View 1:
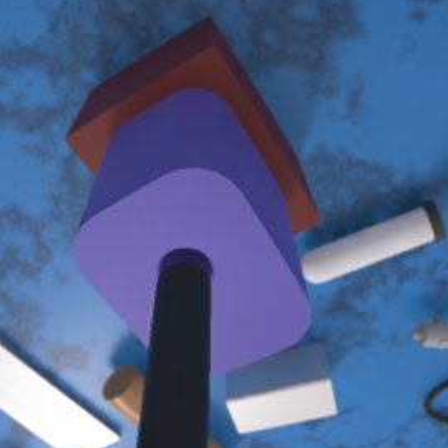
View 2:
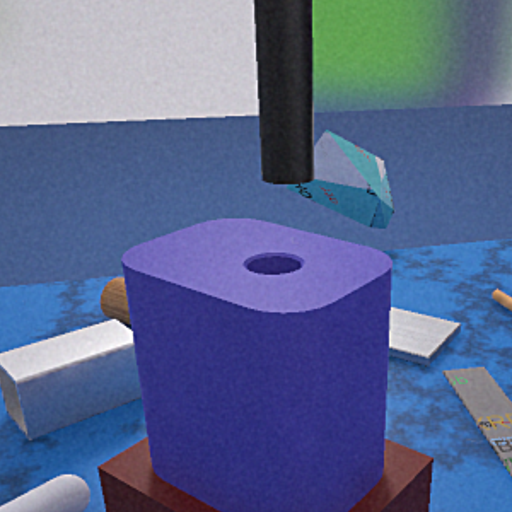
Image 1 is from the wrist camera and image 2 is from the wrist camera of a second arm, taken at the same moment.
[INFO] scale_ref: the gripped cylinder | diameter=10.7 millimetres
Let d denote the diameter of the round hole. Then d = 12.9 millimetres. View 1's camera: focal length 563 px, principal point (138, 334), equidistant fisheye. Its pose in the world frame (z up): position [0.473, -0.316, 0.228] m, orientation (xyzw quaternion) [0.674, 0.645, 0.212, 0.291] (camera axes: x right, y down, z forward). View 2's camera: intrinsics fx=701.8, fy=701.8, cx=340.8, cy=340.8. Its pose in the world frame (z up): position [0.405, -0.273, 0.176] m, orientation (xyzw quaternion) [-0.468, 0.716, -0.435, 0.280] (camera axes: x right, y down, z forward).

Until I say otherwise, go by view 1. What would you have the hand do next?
Tilt the gripped cylinder's rear end 3 deg toward the viewer, pivoting on its tip. Shift the gripped cylinder 13.2 mm away from the viewer. Then slide it straight in.
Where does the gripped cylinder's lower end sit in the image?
(183, 285)
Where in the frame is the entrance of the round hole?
(185, 271)
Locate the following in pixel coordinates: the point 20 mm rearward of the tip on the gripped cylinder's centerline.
(178, 360)
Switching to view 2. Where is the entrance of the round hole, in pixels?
(274, 263)
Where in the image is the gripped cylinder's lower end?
(288, 178)
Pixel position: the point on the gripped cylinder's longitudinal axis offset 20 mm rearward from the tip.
(285, 73)
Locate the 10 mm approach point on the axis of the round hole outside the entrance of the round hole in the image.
(272, 221)
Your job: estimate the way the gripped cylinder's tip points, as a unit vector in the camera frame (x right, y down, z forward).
[0.00, 0.91, 0.42]
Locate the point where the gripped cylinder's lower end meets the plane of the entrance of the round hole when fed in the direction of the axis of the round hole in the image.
(291, 283)
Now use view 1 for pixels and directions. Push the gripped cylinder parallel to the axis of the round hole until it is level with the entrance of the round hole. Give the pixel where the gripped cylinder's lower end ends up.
(186, 224)
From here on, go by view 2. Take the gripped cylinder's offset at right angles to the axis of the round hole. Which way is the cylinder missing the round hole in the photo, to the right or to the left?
It's missing it to the right.
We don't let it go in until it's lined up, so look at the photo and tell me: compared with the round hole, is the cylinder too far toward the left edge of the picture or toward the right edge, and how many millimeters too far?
Toward the right edge, 3.7 mm
